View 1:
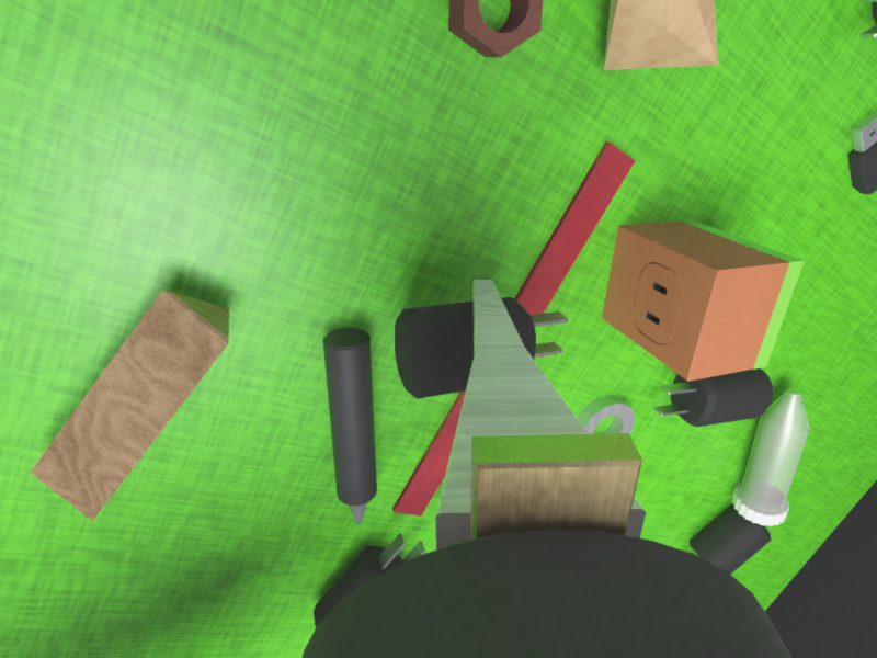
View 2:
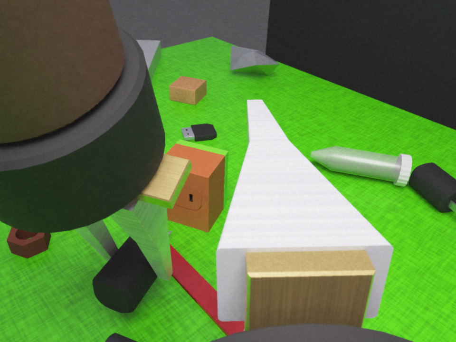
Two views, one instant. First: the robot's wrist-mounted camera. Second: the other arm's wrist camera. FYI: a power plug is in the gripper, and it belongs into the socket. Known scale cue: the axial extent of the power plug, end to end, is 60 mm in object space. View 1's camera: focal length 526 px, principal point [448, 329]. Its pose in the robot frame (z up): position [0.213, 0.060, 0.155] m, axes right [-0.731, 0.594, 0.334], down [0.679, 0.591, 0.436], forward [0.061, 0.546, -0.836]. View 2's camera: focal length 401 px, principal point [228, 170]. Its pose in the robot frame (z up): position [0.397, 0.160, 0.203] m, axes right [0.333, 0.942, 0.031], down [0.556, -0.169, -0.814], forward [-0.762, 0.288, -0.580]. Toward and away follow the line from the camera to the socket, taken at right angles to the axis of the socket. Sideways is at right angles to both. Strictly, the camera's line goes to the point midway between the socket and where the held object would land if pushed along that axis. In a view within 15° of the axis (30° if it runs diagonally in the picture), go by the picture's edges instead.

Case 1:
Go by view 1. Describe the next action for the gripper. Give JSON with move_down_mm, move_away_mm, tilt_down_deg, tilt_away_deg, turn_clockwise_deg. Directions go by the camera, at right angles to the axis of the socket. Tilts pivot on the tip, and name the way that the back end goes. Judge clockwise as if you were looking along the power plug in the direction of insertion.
{"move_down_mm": -5.9, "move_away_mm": -1.0, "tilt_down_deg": 0, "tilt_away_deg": 0, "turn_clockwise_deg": -1}
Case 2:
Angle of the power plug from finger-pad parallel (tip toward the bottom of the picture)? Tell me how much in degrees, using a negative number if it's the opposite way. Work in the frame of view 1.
3
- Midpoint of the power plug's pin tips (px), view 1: [561, 332]
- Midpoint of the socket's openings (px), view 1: [656, 303]
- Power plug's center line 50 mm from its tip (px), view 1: [432, 350]
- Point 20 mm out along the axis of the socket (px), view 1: [613, 309]
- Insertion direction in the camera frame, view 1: [0.94, -0.12, 0.31]
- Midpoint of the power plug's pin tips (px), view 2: [162, 231]
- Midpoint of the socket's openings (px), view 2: [183, 195]
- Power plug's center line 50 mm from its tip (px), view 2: [121, 285]
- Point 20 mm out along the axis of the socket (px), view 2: [171, 211]
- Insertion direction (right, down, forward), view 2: [0.37, -0.53, 0.76]
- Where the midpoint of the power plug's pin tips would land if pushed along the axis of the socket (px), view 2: [190, 195]
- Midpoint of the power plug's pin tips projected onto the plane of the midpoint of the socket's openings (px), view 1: [656, 318]
